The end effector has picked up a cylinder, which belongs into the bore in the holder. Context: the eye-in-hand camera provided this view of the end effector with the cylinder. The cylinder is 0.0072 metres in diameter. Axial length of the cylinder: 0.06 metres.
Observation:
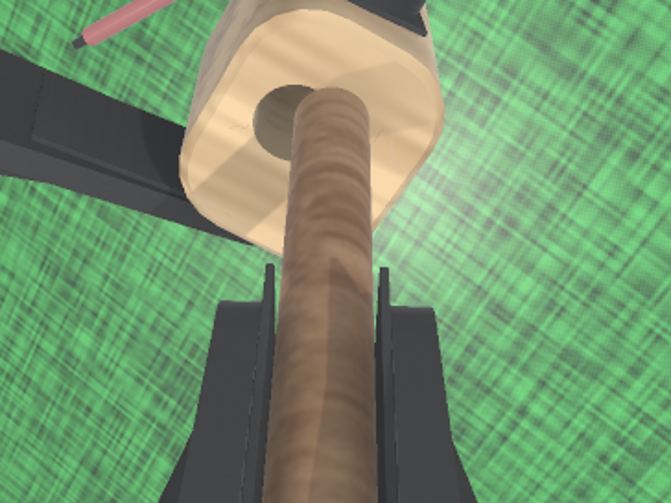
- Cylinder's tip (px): [331, 121]
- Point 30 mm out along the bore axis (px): [285, 301]
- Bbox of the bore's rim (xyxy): [252, 84, 336, 161]
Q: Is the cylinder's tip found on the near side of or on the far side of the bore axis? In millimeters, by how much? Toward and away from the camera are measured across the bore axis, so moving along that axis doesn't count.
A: Near side, 1.2 mm
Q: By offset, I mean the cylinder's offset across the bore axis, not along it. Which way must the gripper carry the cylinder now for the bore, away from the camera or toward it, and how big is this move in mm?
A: Away from the camera, 1.2 mm.
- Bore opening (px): [294, 123]
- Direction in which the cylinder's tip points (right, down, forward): [0.04, -0.62, 0.79]
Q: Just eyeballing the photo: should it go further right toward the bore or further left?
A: It should go further left.
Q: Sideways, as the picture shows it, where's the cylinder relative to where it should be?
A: Too far right
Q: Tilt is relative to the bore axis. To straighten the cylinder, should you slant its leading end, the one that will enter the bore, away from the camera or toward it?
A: away
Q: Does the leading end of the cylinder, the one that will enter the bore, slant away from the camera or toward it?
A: toward
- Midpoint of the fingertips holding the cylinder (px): [324, 343]
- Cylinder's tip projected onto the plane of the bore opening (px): [331, 113]
